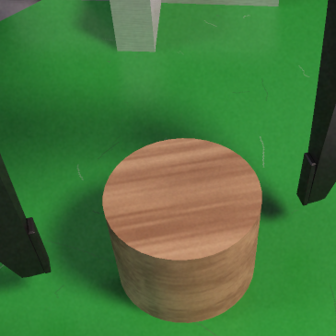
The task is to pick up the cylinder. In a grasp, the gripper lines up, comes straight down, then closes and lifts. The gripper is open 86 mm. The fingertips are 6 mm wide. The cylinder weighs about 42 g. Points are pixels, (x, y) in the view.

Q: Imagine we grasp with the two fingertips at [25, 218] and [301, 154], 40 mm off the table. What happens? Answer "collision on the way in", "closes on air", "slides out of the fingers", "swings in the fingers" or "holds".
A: closes on air
